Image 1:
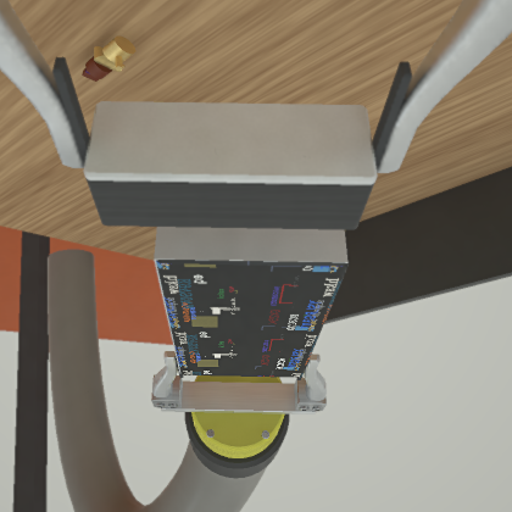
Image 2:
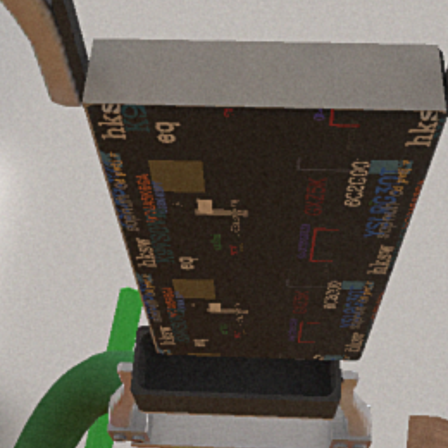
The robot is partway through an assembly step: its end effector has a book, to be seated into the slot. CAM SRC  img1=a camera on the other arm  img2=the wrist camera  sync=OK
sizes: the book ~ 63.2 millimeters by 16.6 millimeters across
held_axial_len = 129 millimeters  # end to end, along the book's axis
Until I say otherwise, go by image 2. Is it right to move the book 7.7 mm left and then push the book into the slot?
Yes. It's already straight, so go ahead.

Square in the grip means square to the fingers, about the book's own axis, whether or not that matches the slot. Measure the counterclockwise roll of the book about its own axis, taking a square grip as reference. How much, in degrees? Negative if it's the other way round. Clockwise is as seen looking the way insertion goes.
0
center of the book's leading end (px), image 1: (252, 240)
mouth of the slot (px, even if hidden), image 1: (229, 191)
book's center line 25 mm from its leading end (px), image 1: (249, 274)
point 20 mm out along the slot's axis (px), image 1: (229, 226)
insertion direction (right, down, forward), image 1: [0.00, -0.53, -0.85]
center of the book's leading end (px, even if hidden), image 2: (259, 333)
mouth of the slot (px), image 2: (236, 362)
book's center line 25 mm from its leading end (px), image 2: (260, 302)
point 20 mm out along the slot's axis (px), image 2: (235, 342)
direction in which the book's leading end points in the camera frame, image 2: [0.02, 0.52, 0.86]
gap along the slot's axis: 28.0 mm
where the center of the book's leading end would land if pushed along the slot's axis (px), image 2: (258, 362)
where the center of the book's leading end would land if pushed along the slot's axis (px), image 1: (256, 193)

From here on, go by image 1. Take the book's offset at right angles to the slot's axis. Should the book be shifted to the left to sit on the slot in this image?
Yes

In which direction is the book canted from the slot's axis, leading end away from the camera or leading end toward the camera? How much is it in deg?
0°
